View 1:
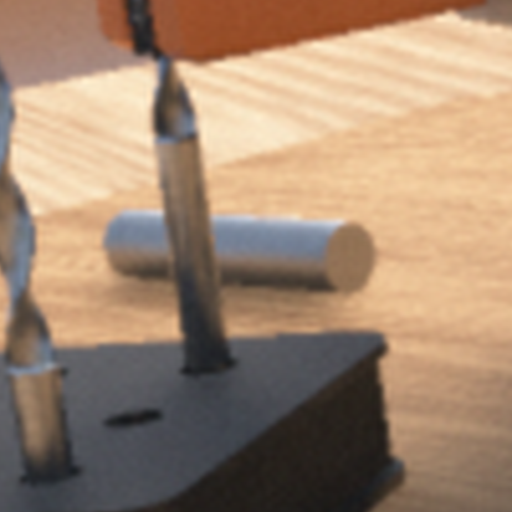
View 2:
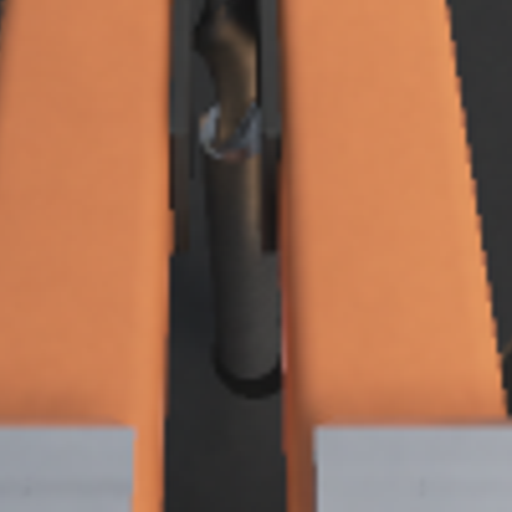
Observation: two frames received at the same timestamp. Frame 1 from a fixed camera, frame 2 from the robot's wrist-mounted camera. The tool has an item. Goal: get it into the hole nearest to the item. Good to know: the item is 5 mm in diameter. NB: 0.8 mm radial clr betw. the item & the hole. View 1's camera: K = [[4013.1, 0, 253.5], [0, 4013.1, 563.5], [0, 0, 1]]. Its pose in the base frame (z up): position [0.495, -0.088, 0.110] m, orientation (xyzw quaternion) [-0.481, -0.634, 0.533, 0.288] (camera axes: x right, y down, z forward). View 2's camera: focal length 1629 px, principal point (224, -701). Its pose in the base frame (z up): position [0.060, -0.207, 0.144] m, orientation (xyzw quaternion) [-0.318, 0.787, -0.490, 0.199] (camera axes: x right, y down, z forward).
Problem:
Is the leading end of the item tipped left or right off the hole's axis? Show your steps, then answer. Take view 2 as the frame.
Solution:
Leading end at (249, 349)
30 mm back along its center line: (231, 82)
If it were straight, that would be at (252, 83)
The difference has a component of 21.2 px left
At about 14.47 px/mm, that's 21.2 / 14.47 = 1.5 mm
Its upper end leans asin(1.5 / 30) = 3° that way, so its leading end points right
Answer: right
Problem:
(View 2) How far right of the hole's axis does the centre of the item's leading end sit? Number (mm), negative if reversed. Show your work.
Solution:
Leading end at (249, 349), hole at (254, 354)
Gap along the axis ≈ 0.2 mm
Pushed straight in, it lands at (249, 351)
Its miss has a component of 5.5 px left
Scale that way ≈ 12.96 px/mm
Offset = 5.5 / 12.96 = 0.4 mm
Answer: -0.4
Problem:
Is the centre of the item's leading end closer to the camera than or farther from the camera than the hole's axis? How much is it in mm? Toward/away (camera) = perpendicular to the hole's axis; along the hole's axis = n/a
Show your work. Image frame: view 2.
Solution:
View 2: leading end at (249, 349), hole at (254, 354)
View 1: leading end at (208, 365), hole at (209, 367)
Let g be the gap along the axis, d the offset away from view 2's camera, and s the offset to the right in view 2
s ≈ -0.4 mm
In view 2 it looks 0.3 mm out along the axis: 0.51 g + 0.86 d = 0.3
In view 1 it looks 0.1 mm out along the axis: 0.98 g - 0.07 d + 0.21 s = 0.1
Solving: g = 0.2 mm, d = 0.2 mm
Answer: 0.2 mm farther
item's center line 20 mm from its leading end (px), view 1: (183, 185)
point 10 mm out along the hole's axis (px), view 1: (195, 276)
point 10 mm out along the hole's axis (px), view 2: (255, 272)
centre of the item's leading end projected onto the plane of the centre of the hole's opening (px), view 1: (209, 368)
